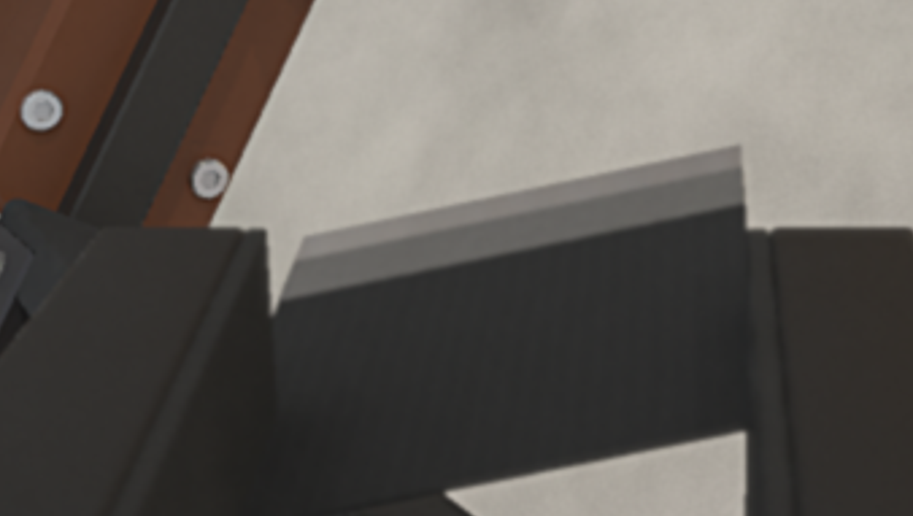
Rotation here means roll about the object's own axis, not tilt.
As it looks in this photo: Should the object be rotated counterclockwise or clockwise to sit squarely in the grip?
Clockwise
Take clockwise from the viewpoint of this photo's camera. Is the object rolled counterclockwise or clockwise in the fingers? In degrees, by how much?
Counterclockwise, 13°
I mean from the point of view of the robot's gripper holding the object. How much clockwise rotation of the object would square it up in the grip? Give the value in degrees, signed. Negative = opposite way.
13
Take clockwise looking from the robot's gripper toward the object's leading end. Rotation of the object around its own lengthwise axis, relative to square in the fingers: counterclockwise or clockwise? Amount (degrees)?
Counterclockwise, 13°
